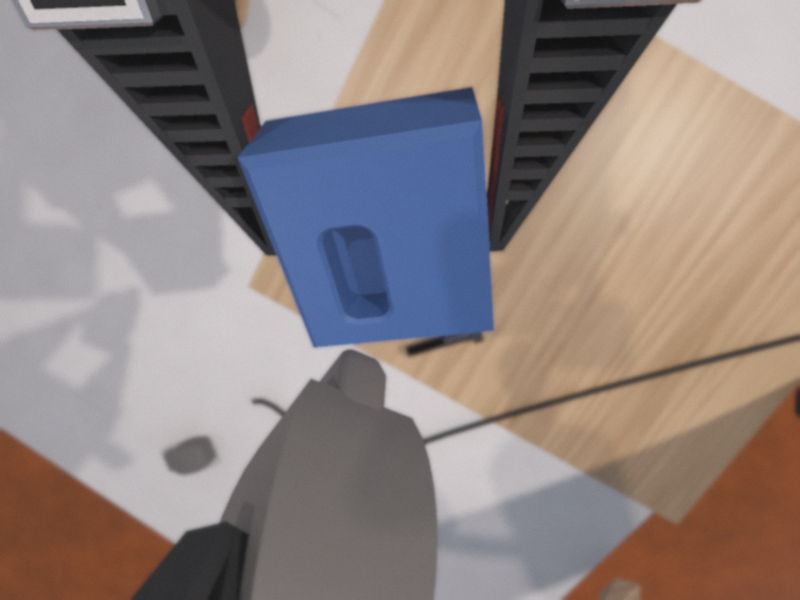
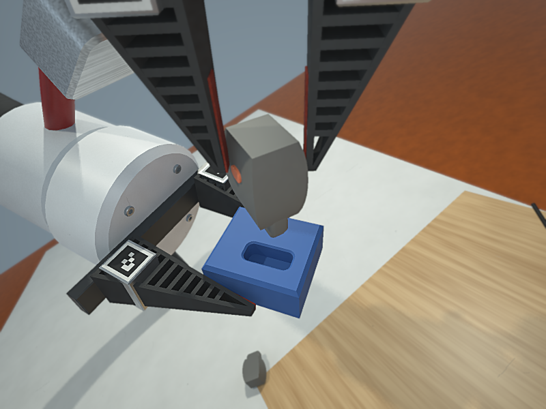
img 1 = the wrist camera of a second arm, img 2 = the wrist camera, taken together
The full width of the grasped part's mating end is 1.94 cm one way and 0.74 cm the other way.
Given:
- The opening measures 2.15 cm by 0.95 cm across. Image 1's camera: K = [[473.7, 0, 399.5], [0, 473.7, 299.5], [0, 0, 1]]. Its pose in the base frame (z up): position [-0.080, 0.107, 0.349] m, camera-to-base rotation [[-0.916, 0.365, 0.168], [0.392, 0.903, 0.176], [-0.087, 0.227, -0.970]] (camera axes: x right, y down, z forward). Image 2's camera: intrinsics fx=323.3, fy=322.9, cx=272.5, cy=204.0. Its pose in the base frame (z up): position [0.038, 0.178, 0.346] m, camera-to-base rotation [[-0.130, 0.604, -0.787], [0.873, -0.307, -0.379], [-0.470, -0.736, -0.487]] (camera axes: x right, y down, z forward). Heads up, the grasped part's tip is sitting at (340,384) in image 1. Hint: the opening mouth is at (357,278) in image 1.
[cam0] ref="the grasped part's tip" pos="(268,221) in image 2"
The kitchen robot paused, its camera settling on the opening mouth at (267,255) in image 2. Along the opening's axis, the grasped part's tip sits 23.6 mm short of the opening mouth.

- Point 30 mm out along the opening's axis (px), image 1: (334,406)
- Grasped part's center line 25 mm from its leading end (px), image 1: (312,554)
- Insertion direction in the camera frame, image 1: [0.04, -0.63, 0.77]
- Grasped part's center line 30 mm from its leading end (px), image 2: (263,158)
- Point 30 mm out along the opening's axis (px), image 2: (261,207)
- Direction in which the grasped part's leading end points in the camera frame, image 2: [0.05, 0.70, 0.71]
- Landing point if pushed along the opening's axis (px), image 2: (272,258)
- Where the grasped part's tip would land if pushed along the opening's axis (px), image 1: (356,289)
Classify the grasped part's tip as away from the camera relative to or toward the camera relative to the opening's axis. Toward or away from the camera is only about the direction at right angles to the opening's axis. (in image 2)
Toward
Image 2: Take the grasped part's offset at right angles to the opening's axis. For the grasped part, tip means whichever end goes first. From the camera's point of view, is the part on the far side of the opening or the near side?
The near side
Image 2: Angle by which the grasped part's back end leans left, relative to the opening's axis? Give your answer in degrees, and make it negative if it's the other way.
-1.2
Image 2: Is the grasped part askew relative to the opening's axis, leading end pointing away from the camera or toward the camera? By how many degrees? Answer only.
Away, 0.6°
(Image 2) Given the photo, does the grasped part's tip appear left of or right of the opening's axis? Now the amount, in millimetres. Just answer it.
Right, 2 mm
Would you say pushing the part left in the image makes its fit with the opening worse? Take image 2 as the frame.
No
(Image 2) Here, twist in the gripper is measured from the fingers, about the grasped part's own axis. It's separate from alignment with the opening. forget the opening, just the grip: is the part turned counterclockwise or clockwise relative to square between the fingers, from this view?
counterclockwise
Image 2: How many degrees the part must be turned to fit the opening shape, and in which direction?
40.6° counterclockwise
